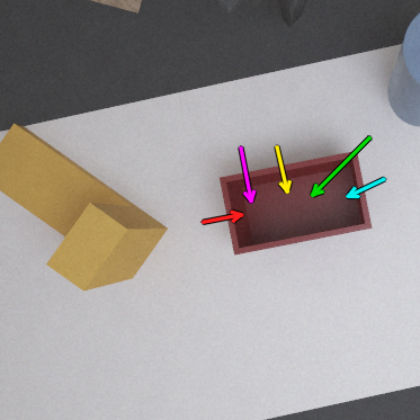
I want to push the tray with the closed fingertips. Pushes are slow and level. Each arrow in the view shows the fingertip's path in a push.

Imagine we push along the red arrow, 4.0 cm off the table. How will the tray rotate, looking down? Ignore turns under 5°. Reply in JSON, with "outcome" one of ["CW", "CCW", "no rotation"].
{"outcome": "no rotation"}

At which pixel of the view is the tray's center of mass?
(299, 204)
